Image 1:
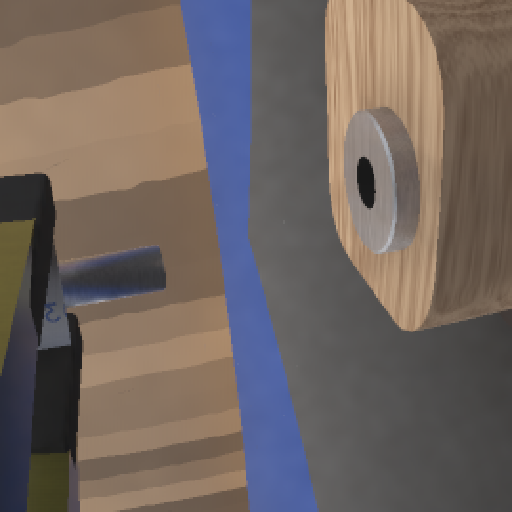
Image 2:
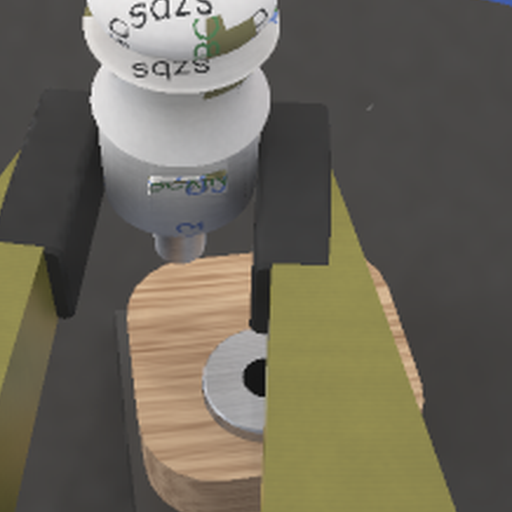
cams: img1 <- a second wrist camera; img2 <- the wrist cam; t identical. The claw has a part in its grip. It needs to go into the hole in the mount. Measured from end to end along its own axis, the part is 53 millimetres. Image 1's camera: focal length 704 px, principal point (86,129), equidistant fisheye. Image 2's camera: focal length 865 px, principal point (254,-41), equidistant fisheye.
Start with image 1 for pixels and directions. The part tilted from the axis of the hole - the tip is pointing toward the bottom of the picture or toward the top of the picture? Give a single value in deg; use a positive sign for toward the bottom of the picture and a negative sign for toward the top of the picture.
-3.0
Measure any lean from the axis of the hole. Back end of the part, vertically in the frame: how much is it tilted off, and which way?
3.0°, down
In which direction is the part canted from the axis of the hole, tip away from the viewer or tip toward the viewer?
away
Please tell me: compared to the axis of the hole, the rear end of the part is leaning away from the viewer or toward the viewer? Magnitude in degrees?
6.6° toward
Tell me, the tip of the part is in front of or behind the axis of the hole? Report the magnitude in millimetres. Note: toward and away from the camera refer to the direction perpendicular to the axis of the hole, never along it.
11.6 mm behind
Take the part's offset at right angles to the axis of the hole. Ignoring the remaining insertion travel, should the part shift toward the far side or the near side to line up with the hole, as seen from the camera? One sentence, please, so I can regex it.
It should shift toward the near side.
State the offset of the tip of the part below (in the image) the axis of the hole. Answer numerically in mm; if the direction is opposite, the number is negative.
8.1
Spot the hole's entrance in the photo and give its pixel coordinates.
(366,182)
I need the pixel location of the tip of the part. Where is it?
(161,267)
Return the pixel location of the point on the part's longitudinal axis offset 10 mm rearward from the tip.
(95,279)
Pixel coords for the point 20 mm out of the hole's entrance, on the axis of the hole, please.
(228,201)
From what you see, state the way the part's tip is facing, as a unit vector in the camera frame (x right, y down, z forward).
[0.99, -0.15, 0.08]
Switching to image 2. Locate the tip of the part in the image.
(179,243)
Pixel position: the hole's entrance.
(265,377)
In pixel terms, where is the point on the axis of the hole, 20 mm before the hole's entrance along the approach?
(272,311)
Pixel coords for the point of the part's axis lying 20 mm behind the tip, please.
(180,159)
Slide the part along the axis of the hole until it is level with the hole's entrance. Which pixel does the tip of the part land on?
(183,351)
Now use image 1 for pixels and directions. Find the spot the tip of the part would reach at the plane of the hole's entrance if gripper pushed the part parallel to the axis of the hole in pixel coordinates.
(348,241)
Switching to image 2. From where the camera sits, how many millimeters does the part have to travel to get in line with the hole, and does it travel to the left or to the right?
13.4 mm, to the right
